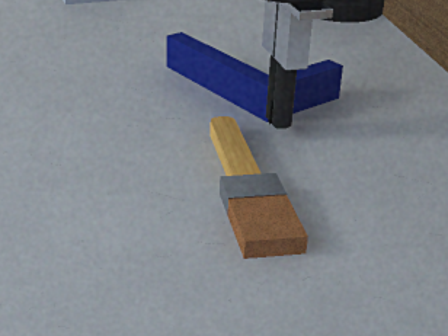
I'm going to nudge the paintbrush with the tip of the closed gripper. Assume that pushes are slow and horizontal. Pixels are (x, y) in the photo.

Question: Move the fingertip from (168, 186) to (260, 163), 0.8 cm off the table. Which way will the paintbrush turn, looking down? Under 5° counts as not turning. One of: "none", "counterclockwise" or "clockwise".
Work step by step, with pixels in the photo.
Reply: In the photo, it goes mostly right.
The center of mass is at (248, 186).
The push's line passes above the center of mass.
Pushing right, above the center of mass, turns it clockwise.
Answer: clockwise
